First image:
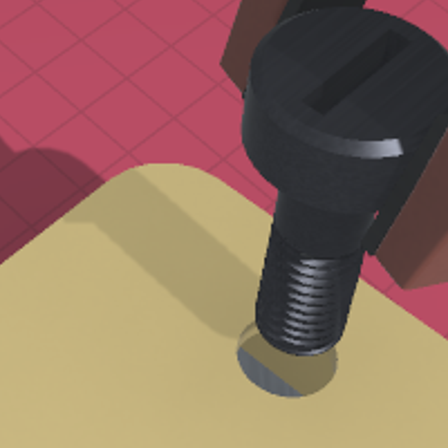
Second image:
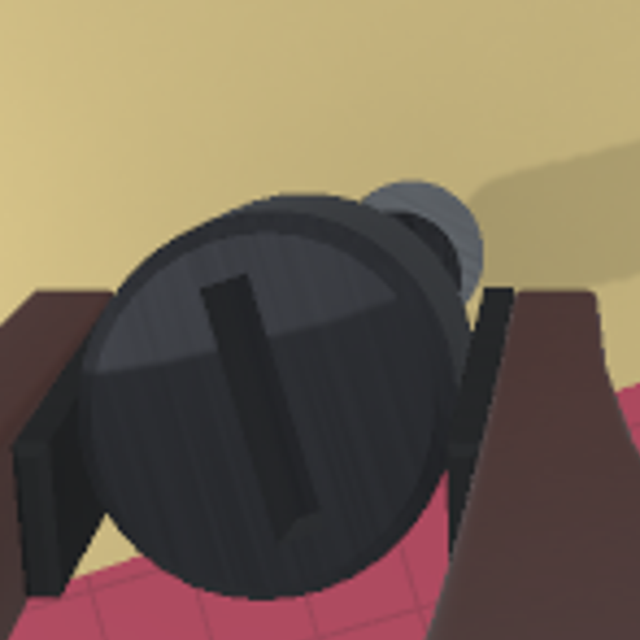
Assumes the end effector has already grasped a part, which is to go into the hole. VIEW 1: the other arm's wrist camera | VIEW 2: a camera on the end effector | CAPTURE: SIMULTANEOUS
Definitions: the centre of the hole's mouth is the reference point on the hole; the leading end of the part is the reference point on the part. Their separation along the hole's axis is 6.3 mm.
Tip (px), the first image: (298, 321)
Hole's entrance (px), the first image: (286, 354)
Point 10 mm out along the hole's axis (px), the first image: (298, 303)
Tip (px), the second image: (396, 277)
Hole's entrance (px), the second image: (409, 256)
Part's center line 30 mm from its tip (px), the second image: (304, 366)
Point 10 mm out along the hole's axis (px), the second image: (387, 277)
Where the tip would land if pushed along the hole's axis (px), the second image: (409, 264)
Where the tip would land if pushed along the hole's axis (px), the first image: (291, 352)
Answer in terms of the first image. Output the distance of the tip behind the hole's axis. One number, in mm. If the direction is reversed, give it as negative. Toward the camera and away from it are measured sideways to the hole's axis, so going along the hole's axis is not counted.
0
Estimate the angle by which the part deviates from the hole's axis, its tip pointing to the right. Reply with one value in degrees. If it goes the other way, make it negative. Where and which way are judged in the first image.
0
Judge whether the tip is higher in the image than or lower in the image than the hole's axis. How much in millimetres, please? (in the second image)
Lower, 1 mm
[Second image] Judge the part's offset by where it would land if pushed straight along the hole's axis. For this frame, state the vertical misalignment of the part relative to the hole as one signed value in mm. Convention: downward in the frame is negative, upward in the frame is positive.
-1 mm
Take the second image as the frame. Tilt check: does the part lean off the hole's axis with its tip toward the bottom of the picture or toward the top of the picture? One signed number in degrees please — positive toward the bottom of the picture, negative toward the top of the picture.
0
